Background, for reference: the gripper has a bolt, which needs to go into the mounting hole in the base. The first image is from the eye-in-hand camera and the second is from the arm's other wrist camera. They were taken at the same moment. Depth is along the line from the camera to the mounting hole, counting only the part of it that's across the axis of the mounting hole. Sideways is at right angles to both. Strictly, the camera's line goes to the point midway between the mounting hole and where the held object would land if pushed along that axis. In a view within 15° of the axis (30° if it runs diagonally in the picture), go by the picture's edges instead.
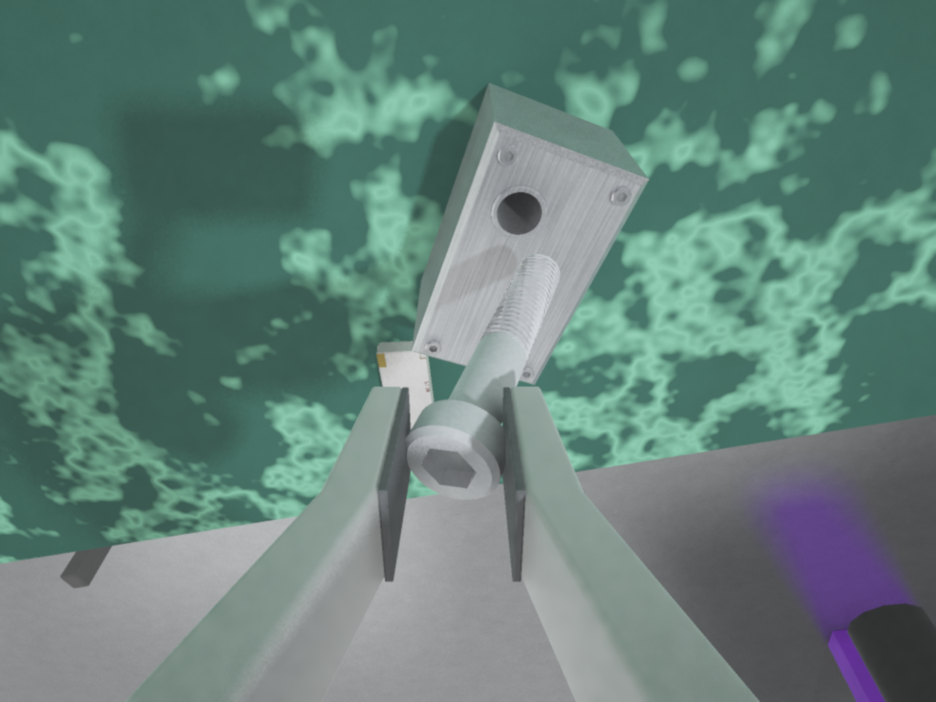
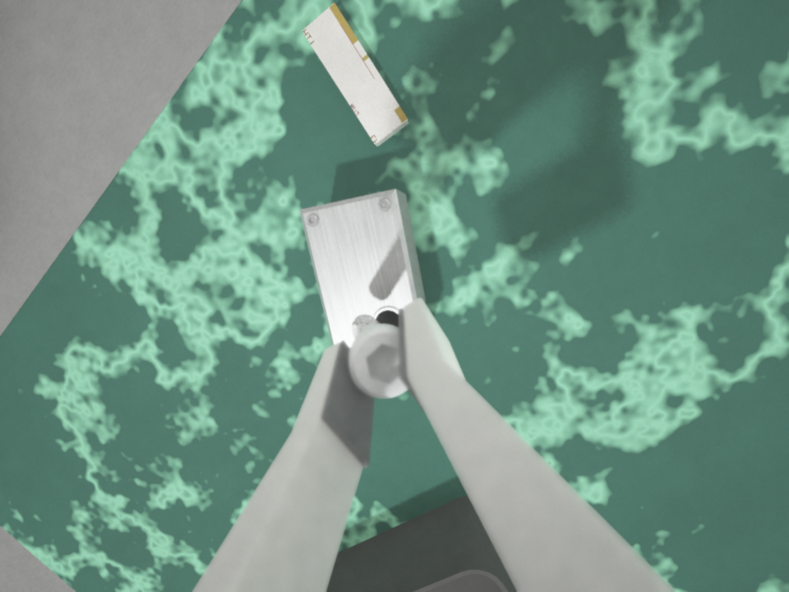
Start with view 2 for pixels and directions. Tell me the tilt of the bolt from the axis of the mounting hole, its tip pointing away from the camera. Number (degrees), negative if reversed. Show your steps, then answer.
Tip at (364, 326)
50 mm back along its center line: (379, 352)
If it were straight, that would be at (324, 385)
The difference has a component of 51.2 px towards the camera
At about 3.71 px/mm, that's 51.2 / 3.71 = 13.8 mm
Its back end leans asin(13.8 / 50) = 16° that way, so its tip points away from the camera
So: 16
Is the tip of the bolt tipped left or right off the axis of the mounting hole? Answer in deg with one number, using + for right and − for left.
-9
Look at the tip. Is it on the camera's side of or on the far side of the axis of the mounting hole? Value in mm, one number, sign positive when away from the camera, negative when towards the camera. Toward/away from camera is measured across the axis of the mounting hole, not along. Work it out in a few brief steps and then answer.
View 2: tip at (364, 326), mounting hole at (388, 323)
View 1: tip at (539, 272), mounting hole at (519, 213)
Let g be the gap along the axis, d the offset away from view 2's camera, and s the offset to the right in view 2
s ≈ -7.7 mm
In view 2 it looks 5.1 mm out along the axis: 0.31 g + 0.95 d + 0.07 s = 5.1
In view 1 it looks 14.1 mm out along the axis: 0.4 g - 0.27 d - 0.88 s = 14.1
Solving: g = 18.3 mm, d = 0.0 mm
So: 0.0
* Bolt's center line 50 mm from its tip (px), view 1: (474, 412)
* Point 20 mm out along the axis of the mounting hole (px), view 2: (381, 338)
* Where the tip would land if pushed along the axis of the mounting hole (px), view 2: (372, 314)
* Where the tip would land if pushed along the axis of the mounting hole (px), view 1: (532, 238)
